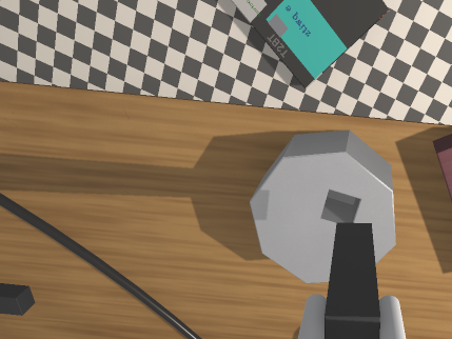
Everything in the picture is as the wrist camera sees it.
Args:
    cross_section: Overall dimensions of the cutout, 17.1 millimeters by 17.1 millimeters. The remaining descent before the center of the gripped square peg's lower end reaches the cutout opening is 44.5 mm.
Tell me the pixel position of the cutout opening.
[340, 209]
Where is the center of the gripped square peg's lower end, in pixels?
[353, 239]
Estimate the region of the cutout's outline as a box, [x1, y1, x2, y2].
[320, 190, 360, 227]
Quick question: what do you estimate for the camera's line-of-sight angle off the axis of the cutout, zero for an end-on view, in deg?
25°
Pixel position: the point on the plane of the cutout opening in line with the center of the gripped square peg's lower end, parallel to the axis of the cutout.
[357, 198]
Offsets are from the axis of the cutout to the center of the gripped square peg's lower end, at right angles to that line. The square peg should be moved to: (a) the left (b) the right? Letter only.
a
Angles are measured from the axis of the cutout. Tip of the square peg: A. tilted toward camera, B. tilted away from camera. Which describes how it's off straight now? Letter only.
B
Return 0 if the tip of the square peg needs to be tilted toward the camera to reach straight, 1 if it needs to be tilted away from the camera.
0
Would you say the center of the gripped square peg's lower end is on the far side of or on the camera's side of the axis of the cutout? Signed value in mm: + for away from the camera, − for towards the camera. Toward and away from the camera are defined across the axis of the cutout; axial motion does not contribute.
-7.2
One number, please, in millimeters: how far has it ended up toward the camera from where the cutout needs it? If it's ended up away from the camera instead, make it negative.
+7.2 mm
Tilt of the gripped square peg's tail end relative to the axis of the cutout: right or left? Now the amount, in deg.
right, 1°
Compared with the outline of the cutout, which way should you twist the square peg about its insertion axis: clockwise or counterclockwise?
Twist it clockwise.
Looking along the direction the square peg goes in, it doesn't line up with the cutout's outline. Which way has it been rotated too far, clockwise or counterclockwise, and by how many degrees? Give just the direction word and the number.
counterclockwise 16
